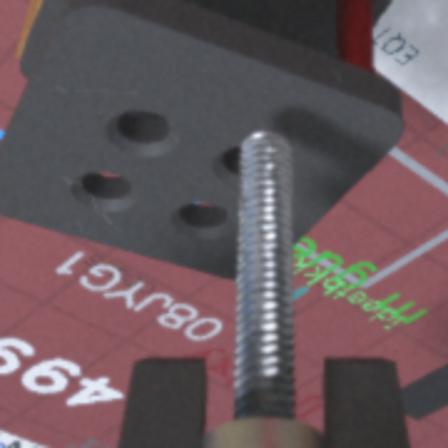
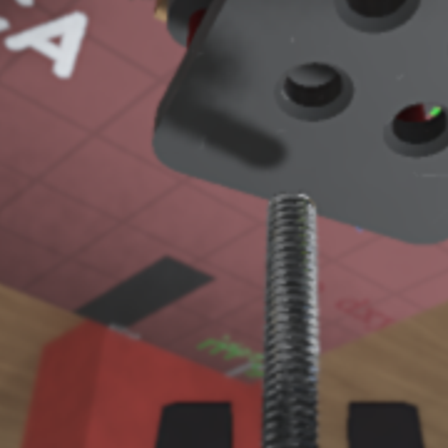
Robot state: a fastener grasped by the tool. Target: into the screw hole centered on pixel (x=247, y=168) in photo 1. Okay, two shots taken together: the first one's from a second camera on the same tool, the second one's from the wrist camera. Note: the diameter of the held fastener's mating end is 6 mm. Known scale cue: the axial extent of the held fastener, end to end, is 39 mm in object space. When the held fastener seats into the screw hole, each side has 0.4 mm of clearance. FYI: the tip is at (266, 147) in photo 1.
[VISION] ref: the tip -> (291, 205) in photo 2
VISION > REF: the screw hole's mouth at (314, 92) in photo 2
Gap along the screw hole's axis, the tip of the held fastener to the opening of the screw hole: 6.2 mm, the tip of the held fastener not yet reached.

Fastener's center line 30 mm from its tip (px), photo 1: (264, 392)
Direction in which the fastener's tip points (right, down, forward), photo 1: [0.00, -0.73, 0.68]
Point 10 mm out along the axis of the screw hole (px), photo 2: (318, 154)
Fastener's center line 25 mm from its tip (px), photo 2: (290, 396)
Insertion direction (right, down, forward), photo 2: [-0.03, -0.71, 0.71]
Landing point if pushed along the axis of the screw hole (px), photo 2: (290, 168)
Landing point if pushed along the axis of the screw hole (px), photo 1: (268, 106)
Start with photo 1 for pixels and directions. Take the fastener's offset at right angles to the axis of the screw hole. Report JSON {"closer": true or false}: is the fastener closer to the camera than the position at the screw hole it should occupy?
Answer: {"closer": true}
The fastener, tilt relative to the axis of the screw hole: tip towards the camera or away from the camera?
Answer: Away
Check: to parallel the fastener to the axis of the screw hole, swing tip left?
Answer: No
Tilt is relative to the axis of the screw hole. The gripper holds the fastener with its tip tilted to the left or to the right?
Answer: The tip is tilted to the left.
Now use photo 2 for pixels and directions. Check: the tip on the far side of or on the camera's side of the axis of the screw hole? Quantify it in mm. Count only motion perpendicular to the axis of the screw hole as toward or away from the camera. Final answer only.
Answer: Far side, 12 mm
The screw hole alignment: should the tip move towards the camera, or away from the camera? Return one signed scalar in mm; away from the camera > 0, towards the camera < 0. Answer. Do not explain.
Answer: -12
